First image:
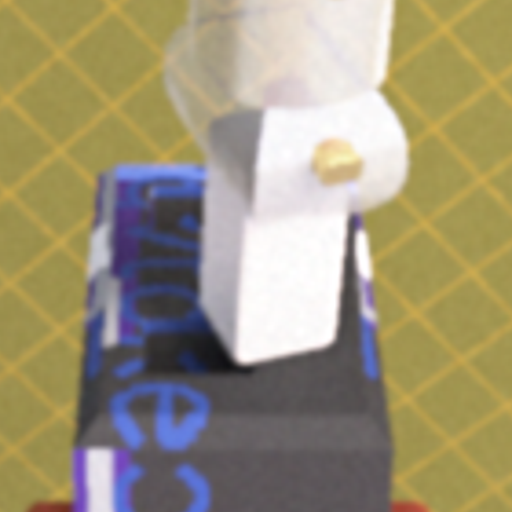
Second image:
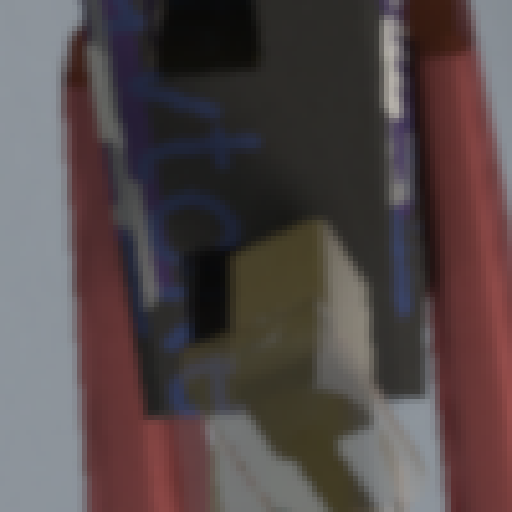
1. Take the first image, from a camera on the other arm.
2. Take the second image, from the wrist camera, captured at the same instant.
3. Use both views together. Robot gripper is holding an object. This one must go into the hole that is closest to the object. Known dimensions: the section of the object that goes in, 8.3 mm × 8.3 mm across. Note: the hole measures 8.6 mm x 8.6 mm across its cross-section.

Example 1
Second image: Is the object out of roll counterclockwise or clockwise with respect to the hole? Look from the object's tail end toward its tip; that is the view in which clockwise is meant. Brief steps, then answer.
Across its tip, its midline runs from [255, 290] to [342, 252]
Matched to the hole, that would run from [249, 276] to [348, 266]
So it's rolled about 21° counterclockwise
Final answer: Counterclockwise

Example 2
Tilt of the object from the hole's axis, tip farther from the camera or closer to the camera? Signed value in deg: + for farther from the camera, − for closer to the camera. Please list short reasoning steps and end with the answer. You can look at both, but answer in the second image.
Tip at [298, 271]
20 mm back along its center line: [305, 429]
If it were straight, that would be at [291, 396]
The difference has a component of 32.8 px farther from the camera
At about 11.65 px/mm, that's 32.8 / 11.65 = 2.8 mm
Its tail end leans asin(2.8 / 20) = 8° that way, so its tip points closer to the camera
Final answer: -8

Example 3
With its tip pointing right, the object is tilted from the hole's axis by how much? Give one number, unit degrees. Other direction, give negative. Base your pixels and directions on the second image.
-4

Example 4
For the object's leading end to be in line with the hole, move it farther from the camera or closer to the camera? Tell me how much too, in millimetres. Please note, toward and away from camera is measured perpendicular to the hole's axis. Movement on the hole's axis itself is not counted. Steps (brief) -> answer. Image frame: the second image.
The second image: tip at [298, 271], hole at [236, 295]
The first image: tip at [265, 322], hole at [197, 344]
Let g be the gap along the axis, d the offset away from the second image's camera, and s the offset to the right in the second image
s ≈ 4.8 mm
In the second image it looks -2.4 mm out along the axis: 0.47 g + 0.88 d - 0.02 s = -2.4
In the first image it looks 1.7 mm out along the axis: 0.86 g - 0.5 d - 0.09 s = 1.7
Solving: g = 0.7 mm, d = -3.0 mm
Final answer: Farther, 3.0 mm
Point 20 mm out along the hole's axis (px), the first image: [197, 108]
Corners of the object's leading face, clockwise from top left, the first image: [200, 303], [292, 283], [332, 342], [237, 363]
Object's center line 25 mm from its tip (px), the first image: [286, 48]
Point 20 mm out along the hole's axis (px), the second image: [223, 421]
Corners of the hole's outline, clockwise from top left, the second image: [176, 252], [283, 243], [295, 338], [189, 346]
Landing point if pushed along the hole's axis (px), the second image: [299, 267]
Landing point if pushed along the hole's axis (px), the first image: [265, 331]

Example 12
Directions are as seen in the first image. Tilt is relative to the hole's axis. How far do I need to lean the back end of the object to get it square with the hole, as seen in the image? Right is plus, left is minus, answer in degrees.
-2°

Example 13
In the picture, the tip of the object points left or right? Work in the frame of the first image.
left

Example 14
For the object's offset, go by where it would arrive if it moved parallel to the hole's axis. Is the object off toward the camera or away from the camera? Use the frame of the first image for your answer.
away from the camera

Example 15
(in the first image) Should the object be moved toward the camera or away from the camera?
toward the camera
